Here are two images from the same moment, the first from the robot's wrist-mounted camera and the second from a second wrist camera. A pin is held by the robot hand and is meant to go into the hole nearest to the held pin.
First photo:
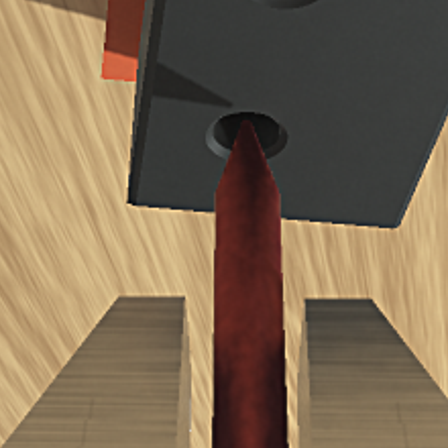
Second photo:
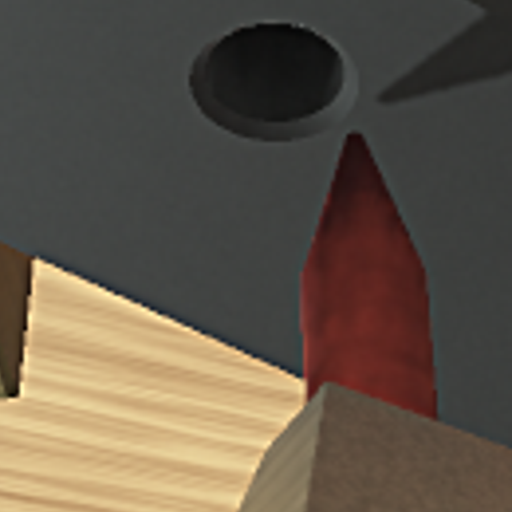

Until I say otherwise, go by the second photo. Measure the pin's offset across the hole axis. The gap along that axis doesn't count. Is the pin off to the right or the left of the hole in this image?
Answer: The right

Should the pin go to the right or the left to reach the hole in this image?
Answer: The left

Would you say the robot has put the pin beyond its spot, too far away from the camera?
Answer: Yes

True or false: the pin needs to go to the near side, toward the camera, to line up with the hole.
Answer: True

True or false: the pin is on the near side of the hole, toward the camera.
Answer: False

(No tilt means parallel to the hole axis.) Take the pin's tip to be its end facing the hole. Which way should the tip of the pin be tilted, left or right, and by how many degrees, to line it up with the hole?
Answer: Right, 3 degrees

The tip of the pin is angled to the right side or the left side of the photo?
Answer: It is angled to the left side.

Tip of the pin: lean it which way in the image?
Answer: Right

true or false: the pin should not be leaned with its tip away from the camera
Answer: false

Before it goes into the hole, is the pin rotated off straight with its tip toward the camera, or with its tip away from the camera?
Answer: It's rotated with its tip toward the camera.

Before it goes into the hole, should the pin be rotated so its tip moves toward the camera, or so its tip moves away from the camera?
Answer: It should be rotated so its tip moves away from the camera.
